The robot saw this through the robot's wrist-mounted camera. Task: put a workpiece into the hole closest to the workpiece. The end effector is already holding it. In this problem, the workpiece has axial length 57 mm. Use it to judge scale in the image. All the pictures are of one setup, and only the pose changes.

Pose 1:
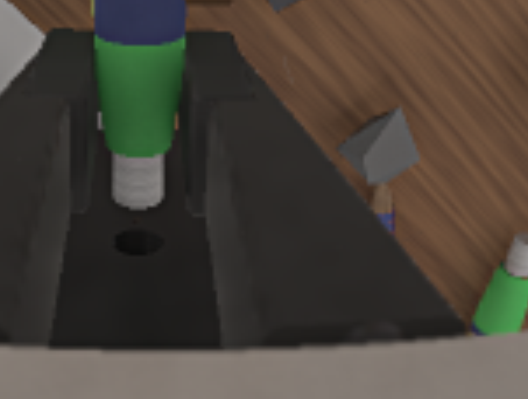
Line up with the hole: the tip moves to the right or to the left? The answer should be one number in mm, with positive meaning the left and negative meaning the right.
0.0
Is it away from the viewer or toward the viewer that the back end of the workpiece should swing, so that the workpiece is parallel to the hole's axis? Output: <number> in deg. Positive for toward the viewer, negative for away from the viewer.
0.0

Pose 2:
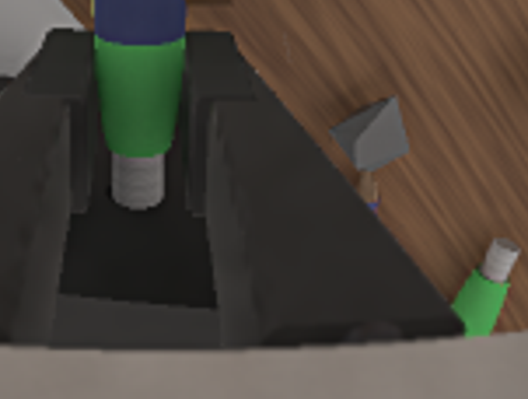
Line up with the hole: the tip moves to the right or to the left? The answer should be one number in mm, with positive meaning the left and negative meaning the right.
+1.3

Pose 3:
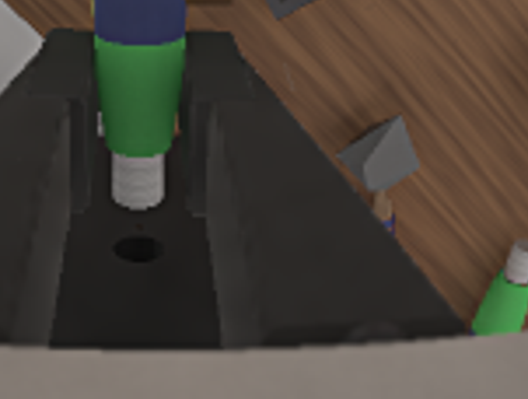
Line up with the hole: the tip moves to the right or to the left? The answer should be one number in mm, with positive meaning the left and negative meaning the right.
-0.3
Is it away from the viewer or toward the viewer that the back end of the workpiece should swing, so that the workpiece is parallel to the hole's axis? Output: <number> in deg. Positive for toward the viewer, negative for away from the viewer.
-0.3
